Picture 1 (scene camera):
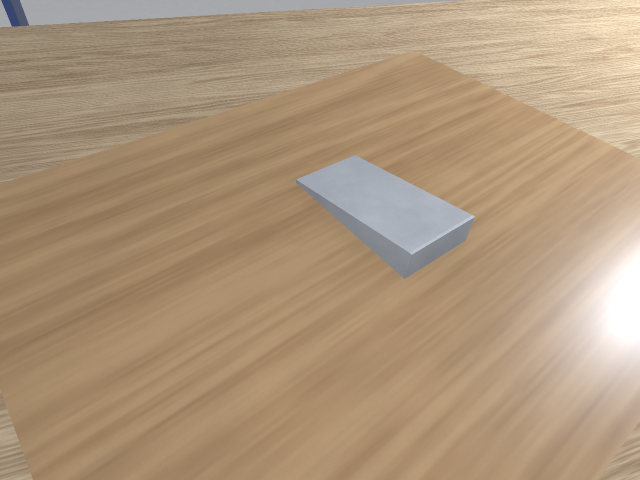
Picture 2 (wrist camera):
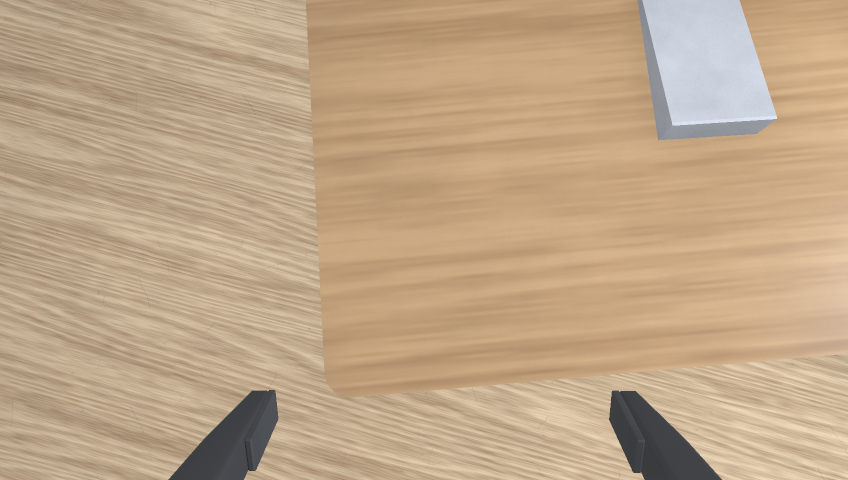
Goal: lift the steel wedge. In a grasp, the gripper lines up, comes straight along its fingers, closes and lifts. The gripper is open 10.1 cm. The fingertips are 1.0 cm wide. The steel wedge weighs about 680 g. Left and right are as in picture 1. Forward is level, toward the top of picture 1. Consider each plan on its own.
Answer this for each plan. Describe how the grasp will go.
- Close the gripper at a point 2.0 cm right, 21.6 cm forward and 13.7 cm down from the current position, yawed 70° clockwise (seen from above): It slips out of the fingers as they lift.
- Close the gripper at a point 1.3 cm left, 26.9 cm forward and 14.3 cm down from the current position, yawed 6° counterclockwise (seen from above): It slips out of the fingers as they lift.
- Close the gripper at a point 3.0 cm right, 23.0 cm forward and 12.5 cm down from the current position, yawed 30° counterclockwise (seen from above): The fingers miss it, and close on air.
